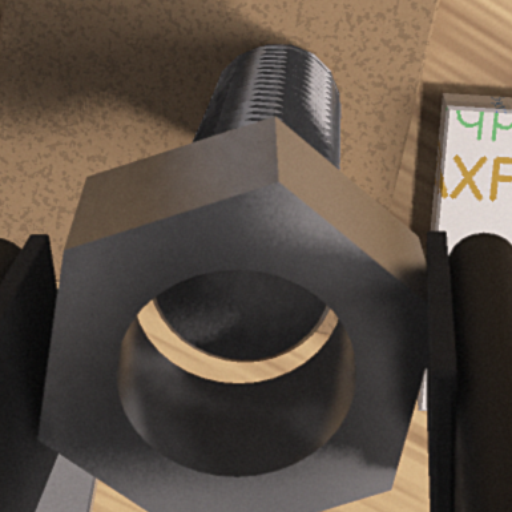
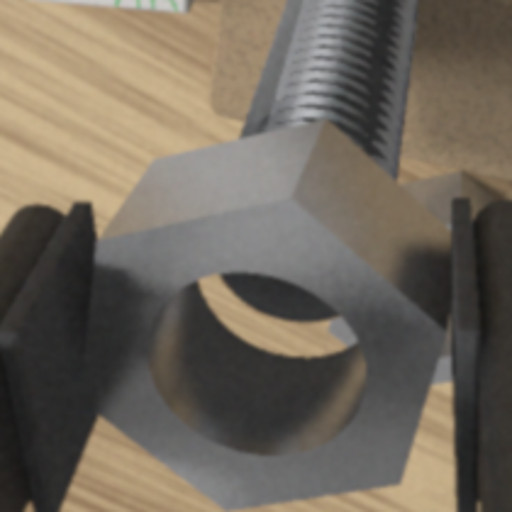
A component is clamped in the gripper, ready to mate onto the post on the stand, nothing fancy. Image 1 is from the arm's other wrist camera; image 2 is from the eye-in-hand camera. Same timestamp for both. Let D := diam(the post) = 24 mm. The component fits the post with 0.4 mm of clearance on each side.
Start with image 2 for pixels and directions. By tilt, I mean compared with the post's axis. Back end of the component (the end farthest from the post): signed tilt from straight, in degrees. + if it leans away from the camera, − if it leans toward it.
-3°
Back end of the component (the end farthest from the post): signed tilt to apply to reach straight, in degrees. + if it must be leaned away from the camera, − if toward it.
3°
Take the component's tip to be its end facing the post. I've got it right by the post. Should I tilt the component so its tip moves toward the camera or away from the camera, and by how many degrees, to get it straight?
Tip toward the camera, 3°
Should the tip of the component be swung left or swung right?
It should be swung left.
